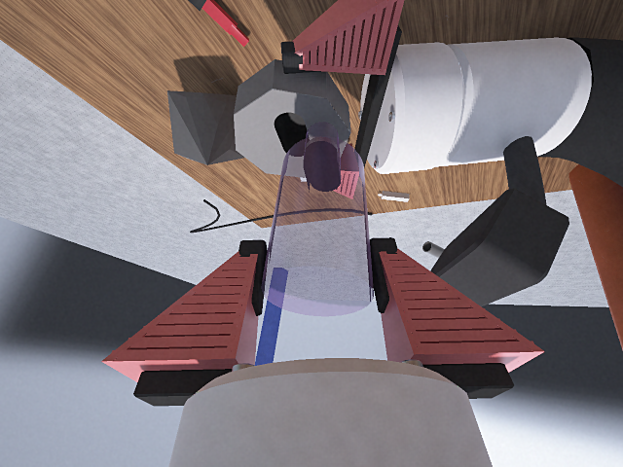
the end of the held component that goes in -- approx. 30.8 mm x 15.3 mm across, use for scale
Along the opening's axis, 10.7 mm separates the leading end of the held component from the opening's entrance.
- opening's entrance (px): (293, 136)
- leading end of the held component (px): (324, 148)
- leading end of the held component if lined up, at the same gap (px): (293, 152)
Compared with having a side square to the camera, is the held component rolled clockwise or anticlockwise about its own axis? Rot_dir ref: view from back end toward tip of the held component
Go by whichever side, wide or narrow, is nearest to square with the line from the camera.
anticlockwise
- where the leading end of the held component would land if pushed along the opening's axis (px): (323, 132)
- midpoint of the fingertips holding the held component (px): (317, 246)
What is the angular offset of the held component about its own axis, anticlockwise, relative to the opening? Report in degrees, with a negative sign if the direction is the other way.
-2
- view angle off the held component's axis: 37°
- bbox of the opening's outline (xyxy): [274, 112, 311, 156]
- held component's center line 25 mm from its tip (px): (322, 183)
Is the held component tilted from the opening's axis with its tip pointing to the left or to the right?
right
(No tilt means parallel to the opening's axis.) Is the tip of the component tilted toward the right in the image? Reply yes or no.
yes
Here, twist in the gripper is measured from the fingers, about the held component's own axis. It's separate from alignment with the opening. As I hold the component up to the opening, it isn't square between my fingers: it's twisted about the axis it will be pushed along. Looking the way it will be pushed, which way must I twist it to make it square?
Clockwise
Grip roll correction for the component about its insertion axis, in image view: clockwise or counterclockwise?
clockwise
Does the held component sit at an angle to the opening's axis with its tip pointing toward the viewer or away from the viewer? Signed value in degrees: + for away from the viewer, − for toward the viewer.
9
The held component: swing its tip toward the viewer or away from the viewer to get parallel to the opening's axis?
toward
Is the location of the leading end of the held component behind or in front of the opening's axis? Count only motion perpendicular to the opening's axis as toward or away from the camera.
in front
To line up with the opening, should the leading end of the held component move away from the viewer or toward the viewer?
away
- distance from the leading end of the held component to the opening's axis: 16.2 mm
